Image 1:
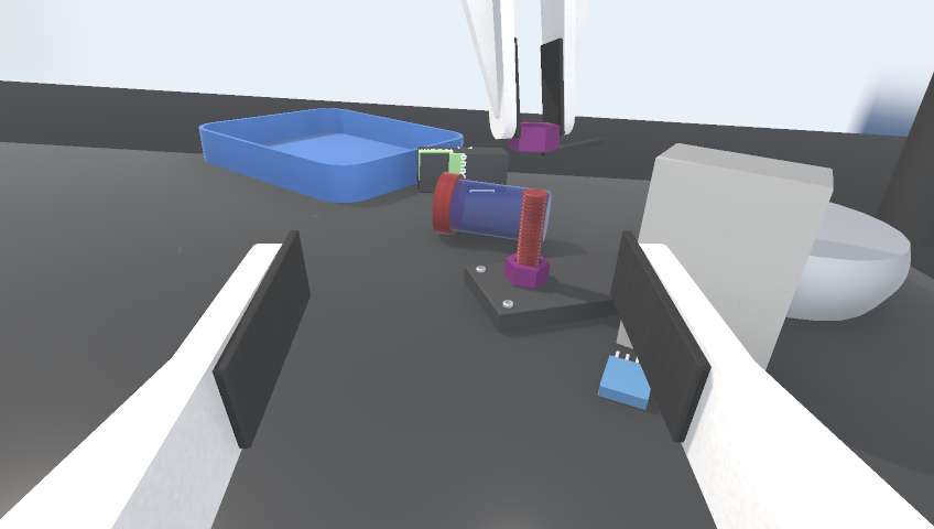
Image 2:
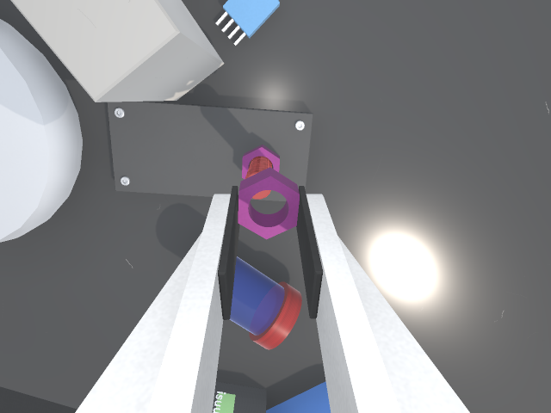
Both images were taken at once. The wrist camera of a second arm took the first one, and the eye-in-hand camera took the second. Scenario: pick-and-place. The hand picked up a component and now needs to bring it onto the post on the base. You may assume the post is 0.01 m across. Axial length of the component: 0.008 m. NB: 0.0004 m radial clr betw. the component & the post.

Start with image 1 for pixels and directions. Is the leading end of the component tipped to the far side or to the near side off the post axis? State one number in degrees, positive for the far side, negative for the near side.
-3

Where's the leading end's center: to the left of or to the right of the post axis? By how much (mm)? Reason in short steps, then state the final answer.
Leading end at [533, 148], post at [535, 192]
Gap along the axis ≈ 17.7 mm
Pushed straight on, it lands at [528, 194]
Its miss has a component of 6.9 px left
Scale that way ≈ 2.58 px/mm
Offset = 6.9 / 2.58 = 2.7 mm
=> 2.7 mm left

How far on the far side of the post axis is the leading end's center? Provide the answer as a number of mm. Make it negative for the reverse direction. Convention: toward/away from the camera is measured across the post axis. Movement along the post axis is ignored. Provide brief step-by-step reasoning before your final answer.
Image 1: leading end at [533, 148], post at [535, 192]
Image 2: leading end at [268, 197], post at [257, 186]
Let g be the gap along the axis, d the offset away from image 1's camera, and s the offset to the right in image 1
s ≈ -2.7 mm
In image 1 it looks 15.9 mm out along the axis: 0.95 g + 0.3 d = 15.9
In image 2 it looks 2.6 mm out along the axis: 0.26 g + 0.91 d - 0.33 s = 2.6
Solving: g = 17.7 mm, d = -3.2 mm
=> -3.2
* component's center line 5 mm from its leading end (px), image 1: [534, 134]
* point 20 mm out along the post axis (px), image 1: [541, 141]
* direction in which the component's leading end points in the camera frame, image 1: [0.00, 0.93, 0.38]
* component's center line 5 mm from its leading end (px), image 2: [268, 204]
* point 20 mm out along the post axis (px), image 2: [254, 204]
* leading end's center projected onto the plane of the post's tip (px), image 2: [268, 182]
